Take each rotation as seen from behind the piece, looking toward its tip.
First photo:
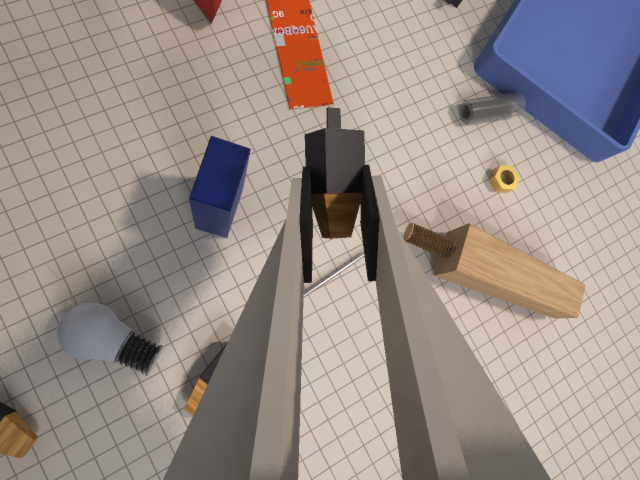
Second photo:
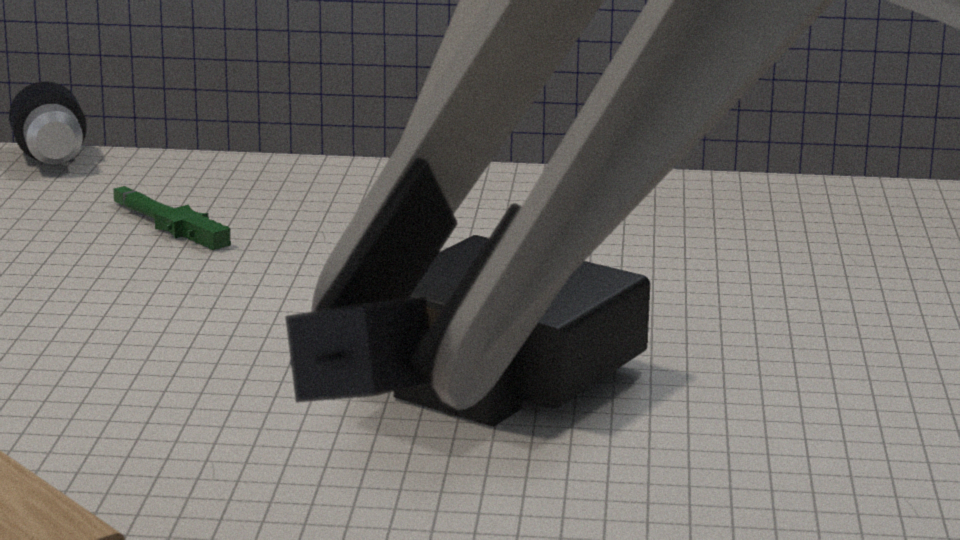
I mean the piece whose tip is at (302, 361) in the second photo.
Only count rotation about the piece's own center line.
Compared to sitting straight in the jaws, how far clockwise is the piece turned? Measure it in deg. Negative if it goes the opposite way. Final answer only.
29.9
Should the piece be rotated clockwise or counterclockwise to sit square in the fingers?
Counterclockwise
